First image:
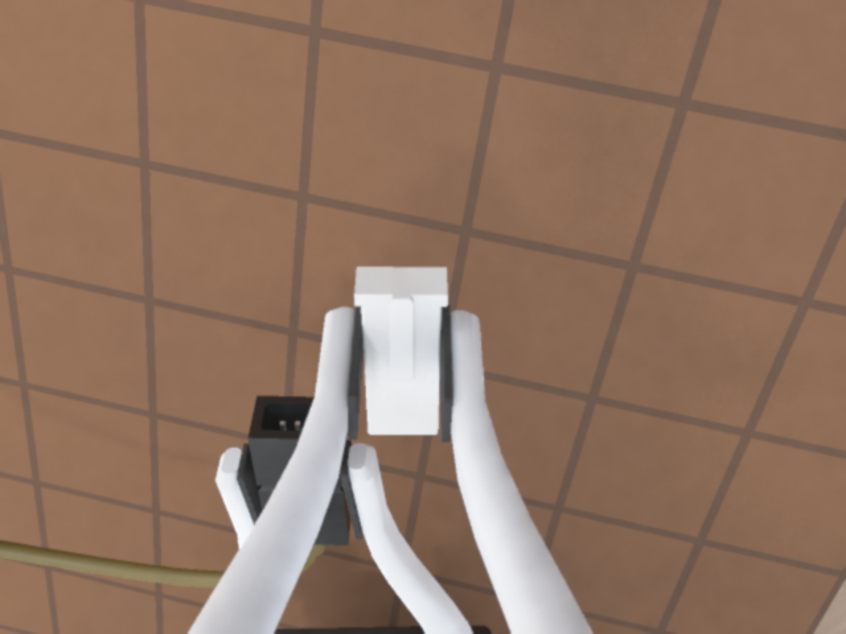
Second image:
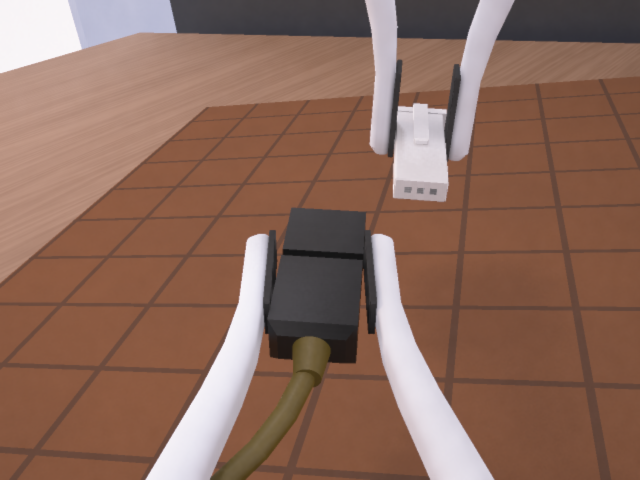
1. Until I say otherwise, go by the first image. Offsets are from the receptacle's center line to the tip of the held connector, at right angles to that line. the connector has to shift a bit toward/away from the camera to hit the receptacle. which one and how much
away, 8.3 mm
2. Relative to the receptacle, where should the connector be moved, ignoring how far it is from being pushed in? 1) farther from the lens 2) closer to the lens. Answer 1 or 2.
1
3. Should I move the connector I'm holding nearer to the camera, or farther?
I should move it farther.
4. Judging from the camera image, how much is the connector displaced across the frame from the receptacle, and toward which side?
16.6 mm toward the right
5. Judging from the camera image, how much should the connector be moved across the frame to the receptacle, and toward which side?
16.6 mm toward the left
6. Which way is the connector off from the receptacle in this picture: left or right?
right
